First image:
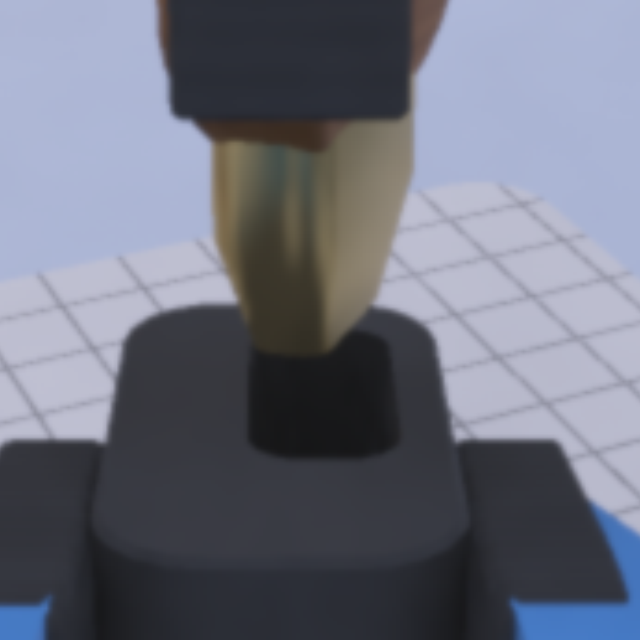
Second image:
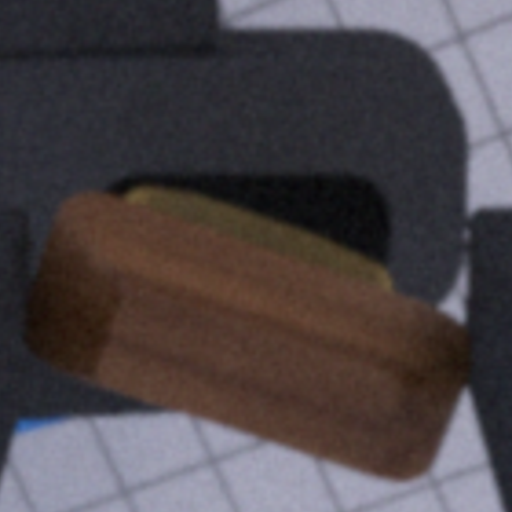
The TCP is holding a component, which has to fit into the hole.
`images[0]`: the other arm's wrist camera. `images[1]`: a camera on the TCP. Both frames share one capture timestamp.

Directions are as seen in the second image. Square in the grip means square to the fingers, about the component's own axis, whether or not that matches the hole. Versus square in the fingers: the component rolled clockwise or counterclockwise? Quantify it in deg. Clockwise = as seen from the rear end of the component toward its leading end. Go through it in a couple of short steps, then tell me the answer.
Across its leading end, its midline runs from [164, 217] to [331, 275]
Square in the fingers, that would run from [159, 246] to [336, 246]
So it's rolled about 19° clockwise
Answer: clockwise, 19°
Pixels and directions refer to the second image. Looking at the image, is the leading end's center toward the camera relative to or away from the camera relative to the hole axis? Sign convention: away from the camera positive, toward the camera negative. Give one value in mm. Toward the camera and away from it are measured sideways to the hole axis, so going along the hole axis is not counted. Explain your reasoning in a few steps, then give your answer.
The second image: leading end at [248, 246], hole at [243, 233]
The first image: leading end at [317, 319], hole at [321, 389]
Let g be the gap along the axis, d the offset away from the second image's camera, and s the offset to the right in the second image
s ≈ 0.4 mm
In the second image it looks 1.2 mm out along the axis: 0.26 g + 0.97 d = 1.2
In the first image it looks 5.6 mm out along the axis: 0.93 g + 0.01 d + 0.37 s = 5.6
Solving: g = 5.9 mm, d = -0.3 mm
Answer: -0.3
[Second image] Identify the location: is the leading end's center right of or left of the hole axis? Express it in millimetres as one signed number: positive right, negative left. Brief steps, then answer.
Leading end at [248, 246], hole at [243, 233]
Gap along the axis ≈ 5.8 mm
Pushed straight in, it lands at [247, 230]
Its miss has a component of 4.5 px right
Scale that way ≈ 10.4 px/mm
Offset = 4.5 / 10.4 = 0.4 mm
Answer: +0.4
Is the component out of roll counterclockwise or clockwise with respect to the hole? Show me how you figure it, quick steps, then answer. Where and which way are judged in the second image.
Across its leading end, its midline runs from [164, 217] to [331, 275]
Matched to the hole, that would run from [159, 246] to [336, 246]
So it's rolled about 20° clockwise
Answer: clockwise
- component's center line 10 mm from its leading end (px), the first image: [317, 198]
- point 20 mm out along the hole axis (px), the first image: [323, 148]
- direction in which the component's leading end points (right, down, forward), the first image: [0.01, 0.92, 0.39]
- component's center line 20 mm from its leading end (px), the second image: [248, 308]
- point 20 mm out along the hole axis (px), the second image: [243, 293]
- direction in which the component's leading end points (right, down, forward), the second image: [-0.01, -0.25, 0.97]
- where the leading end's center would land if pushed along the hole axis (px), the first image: [317, 387]
